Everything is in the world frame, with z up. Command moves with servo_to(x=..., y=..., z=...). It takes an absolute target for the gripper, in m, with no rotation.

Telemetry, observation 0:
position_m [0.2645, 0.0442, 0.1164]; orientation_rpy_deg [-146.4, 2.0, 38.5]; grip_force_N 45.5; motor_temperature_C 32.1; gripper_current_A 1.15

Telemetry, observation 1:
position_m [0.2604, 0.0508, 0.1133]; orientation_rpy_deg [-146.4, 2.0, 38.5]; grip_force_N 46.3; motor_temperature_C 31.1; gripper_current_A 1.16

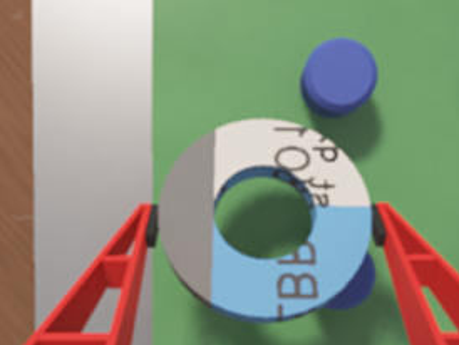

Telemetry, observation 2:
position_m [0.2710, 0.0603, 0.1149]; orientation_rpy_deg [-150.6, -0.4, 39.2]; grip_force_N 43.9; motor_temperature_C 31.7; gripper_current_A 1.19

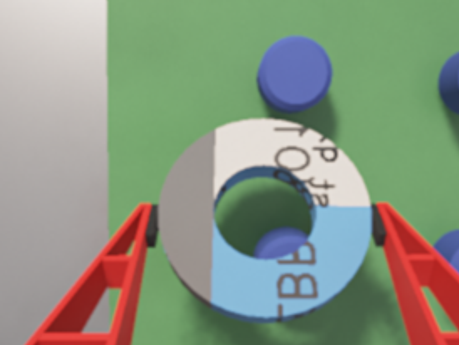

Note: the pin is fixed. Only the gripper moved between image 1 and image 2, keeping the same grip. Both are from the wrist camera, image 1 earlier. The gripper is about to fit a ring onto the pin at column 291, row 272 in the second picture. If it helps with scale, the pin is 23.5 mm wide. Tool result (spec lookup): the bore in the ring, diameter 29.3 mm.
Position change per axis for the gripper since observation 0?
[0.0065, 0.0161, -0.0015]
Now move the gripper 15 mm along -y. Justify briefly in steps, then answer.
Now at [0.2710, 0.0603, 0.1149]
Move by [0.0000, -0.0150, 0.0000]
x: 0.2710 + 0.0000 = 0.2710
y: 0.0603 - 0.0150 = 0.0453
z: 0.1149 + 0.0000 = 0.1149
So: servo_to(x=0.2710, y=0.0453, z=0.1149)
